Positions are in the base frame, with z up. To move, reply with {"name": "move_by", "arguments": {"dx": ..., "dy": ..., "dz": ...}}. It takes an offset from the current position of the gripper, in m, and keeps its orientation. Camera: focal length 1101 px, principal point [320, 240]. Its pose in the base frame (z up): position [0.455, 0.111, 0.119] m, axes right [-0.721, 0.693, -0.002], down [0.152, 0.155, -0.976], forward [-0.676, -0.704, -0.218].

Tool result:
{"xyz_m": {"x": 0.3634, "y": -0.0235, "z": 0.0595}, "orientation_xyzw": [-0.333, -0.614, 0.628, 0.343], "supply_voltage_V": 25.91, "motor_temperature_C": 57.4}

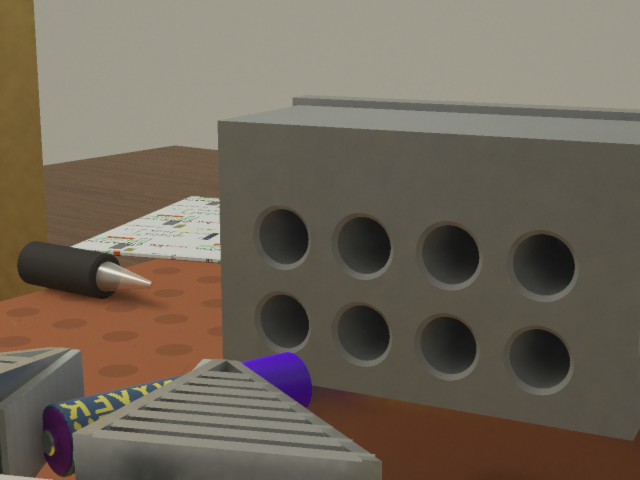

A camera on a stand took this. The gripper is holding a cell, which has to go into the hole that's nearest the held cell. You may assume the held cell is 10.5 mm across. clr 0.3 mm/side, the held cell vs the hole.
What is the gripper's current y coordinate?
-0.0235
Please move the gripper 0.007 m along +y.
{"name": "move_by", "arguments": {"dx": 0.0000, "dy": 0.0070, "dz": 0.0000}}
